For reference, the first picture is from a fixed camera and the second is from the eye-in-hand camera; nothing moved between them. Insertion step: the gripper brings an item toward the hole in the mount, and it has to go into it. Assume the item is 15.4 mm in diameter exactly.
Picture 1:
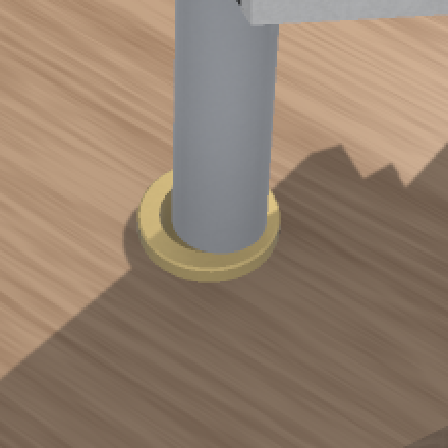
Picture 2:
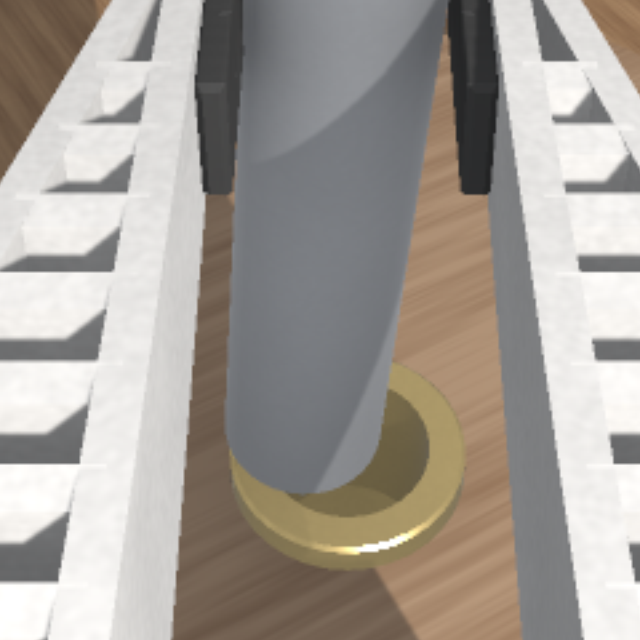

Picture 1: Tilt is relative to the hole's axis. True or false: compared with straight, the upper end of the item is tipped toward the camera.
False

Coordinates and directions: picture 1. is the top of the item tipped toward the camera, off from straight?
no

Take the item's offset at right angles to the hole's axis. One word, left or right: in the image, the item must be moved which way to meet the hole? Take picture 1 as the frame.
left

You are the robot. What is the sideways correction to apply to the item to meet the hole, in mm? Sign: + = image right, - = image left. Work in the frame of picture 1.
-1.8 mm

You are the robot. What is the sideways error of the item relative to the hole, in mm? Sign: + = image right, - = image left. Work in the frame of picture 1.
+1.8 mm

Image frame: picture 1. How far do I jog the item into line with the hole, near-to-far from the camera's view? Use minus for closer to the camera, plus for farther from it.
+4.0 mm

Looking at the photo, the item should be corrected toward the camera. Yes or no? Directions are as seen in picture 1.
No

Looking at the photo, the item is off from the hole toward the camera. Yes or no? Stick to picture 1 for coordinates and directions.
Yes
